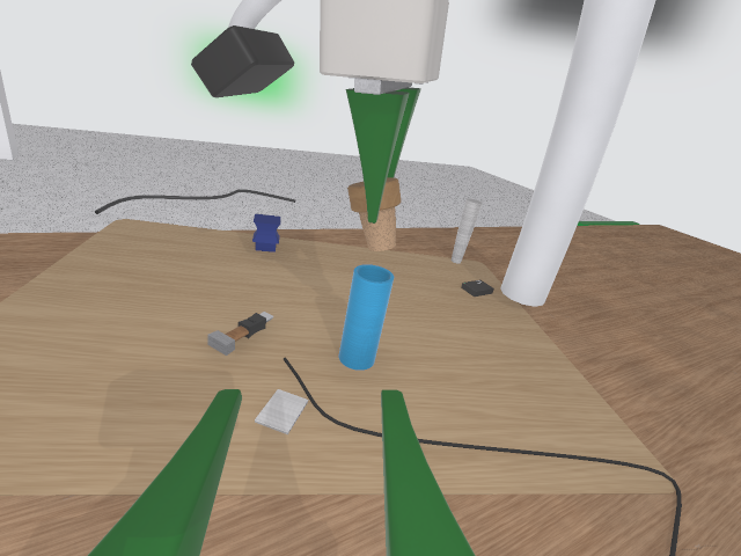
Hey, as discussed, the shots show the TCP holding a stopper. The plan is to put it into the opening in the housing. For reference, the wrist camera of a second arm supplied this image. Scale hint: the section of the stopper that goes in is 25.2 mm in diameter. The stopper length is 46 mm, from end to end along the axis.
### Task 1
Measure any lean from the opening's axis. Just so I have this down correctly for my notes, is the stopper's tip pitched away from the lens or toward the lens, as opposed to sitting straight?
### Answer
Toward
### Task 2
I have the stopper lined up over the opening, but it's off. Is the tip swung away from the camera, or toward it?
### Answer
Toward the camera.
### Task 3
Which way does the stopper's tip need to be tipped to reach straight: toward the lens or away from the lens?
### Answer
Away from the lens, by 4°.
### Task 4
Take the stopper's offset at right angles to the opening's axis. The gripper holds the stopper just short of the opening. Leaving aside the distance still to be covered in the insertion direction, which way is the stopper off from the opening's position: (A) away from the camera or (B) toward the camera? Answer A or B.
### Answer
B
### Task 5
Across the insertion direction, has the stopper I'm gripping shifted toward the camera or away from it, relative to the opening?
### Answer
It has shifted toward the camera.
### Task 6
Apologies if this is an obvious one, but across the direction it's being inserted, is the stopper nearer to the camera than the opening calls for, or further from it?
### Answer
nearer
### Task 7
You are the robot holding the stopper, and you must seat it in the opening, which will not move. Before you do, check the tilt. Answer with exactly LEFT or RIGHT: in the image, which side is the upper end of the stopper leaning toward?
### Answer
LEFT
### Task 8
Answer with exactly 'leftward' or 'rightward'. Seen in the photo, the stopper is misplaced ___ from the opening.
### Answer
rightward
